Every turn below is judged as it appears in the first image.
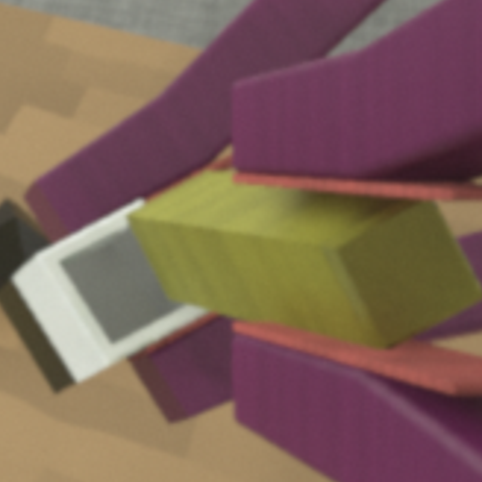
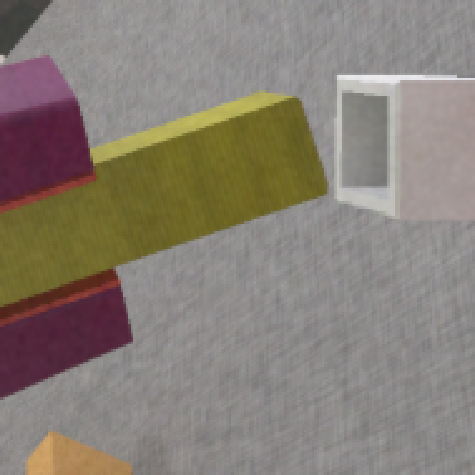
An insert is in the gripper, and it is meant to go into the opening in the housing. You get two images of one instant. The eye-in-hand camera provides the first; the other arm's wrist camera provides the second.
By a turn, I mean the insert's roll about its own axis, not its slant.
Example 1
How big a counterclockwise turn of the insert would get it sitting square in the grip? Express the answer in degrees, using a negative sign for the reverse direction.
-28
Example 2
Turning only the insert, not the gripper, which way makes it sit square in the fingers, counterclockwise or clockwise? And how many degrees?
Clockwise, 28°
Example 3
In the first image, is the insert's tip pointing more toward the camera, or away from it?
Away
